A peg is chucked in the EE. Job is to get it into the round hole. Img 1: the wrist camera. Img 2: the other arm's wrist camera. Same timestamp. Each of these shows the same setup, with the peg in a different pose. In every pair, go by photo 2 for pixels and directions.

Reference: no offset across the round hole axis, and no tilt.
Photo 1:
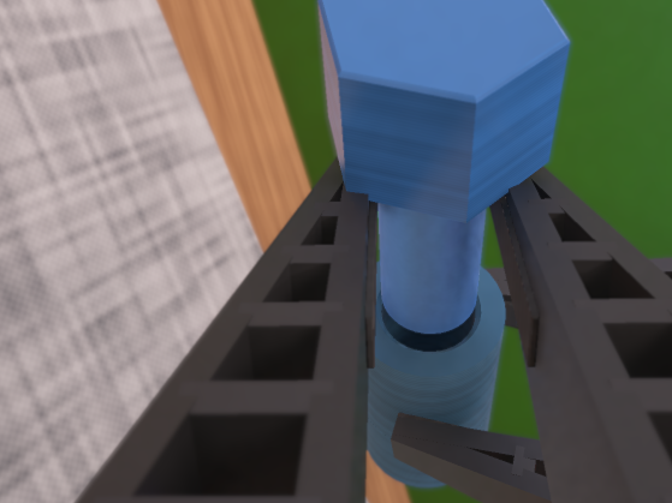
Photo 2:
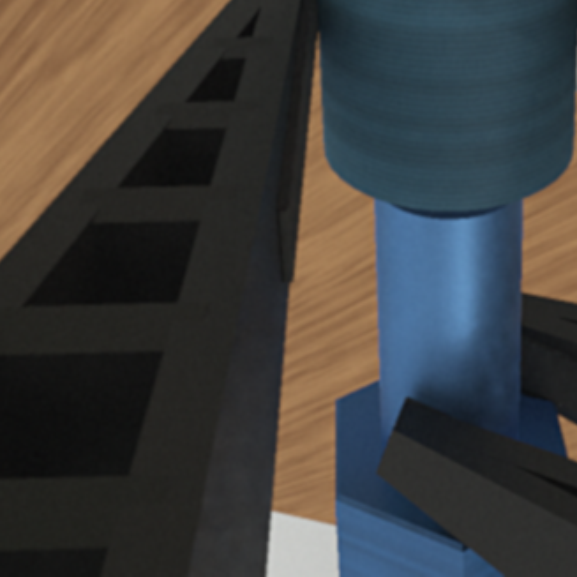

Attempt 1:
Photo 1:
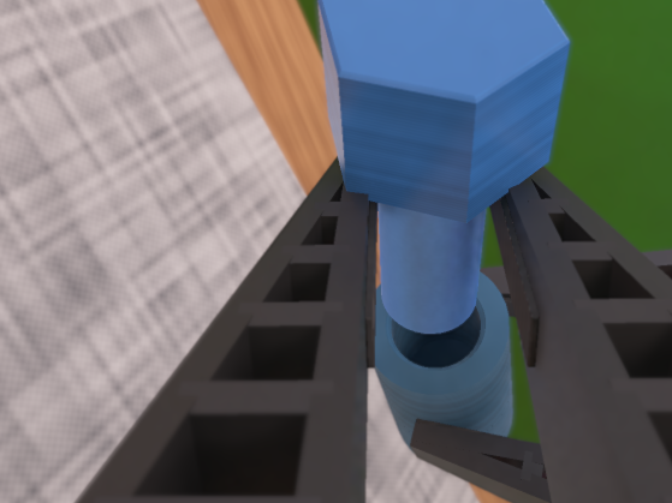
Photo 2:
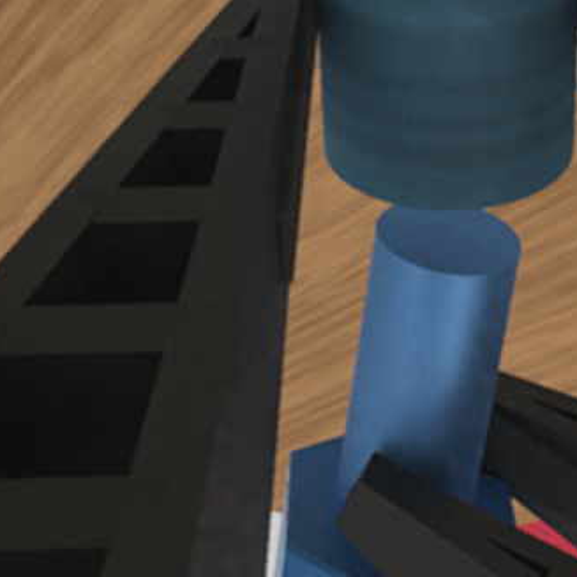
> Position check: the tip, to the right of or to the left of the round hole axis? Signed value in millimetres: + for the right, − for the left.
0

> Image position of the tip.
(448, 235)

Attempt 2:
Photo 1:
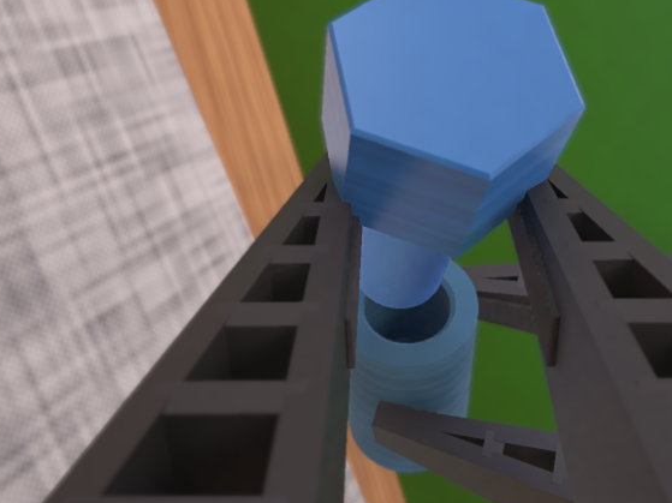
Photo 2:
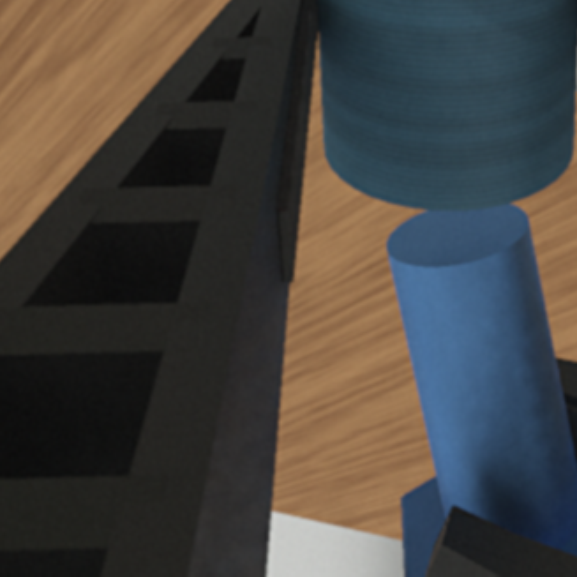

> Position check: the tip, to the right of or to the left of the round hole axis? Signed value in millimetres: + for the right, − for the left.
1

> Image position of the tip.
(457, 231)
